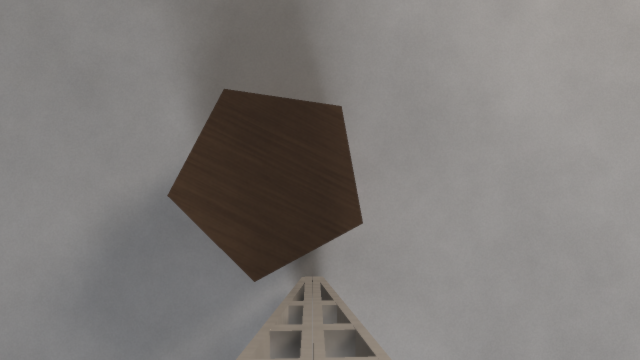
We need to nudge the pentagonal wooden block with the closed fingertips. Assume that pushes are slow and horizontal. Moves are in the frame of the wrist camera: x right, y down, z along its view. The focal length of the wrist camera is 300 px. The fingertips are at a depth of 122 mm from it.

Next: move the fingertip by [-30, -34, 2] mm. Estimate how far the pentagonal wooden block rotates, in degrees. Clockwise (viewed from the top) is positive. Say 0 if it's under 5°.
43
